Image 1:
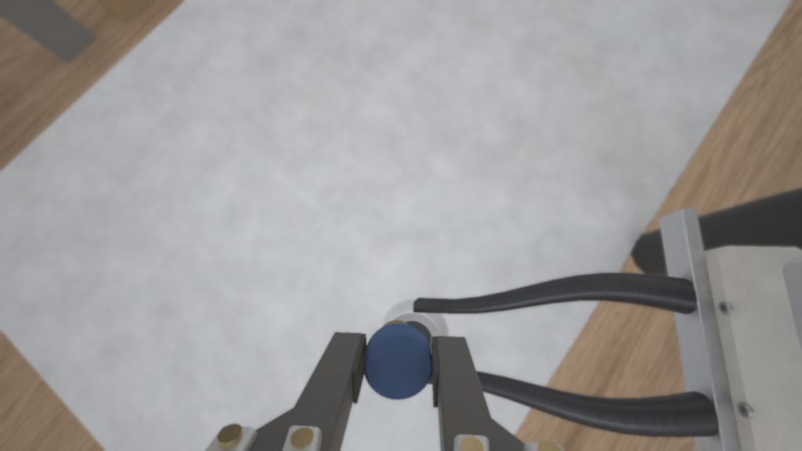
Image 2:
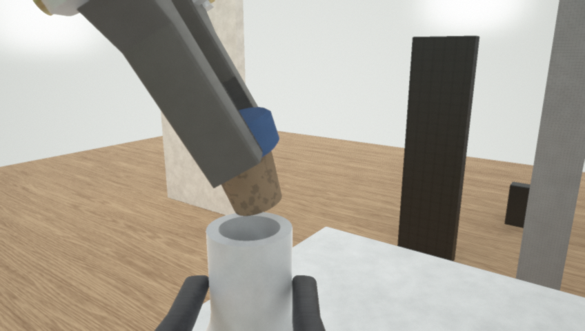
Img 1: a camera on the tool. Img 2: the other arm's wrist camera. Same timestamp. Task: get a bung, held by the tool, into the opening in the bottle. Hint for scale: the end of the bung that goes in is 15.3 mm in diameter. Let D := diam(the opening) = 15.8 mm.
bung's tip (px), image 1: (396, 337)
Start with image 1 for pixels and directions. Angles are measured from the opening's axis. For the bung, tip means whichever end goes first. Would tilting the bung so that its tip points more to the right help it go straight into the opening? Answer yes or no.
yes
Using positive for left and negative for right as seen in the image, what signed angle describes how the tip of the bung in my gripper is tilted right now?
6°
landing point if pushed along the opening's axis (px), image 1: (397, 336)
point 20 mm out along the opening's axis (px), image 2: (247, 151)
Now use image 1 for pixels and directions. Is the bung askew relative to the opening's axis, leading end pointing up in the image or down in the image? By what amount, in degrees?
up, 17°
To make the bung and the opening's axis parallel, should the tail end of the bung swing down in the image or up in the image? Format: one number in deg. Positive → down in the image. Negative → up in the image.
-17
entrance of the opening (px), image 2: (249, 227)
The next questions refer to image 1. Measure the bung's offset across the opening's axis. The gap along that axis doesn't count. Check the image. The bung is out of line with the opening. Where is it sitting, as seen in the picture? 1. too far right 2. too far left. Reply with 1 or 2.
2
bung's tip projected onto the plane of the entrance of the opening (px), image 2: (258, 218)
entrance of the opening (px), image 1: (412, 342)
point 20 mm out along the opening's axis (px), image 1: (410, 348)
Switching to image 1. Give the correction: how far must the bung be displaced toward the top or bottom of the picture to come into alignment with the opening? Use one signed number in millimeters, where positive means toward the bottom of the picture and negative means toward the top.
+2.1 mm
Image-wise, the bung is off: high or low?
High
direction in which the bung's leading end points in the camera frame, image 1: [-0.04, -0.04, 1.00]
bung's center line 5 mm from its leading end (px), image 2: (252, 186)
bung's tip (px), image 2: (258, 202)
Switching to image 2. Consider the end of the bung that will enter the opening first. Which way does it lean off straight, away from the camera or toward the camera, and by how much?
Away from the camera, 5°
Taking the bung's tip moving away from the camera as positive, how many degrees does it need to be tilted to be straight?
-5°
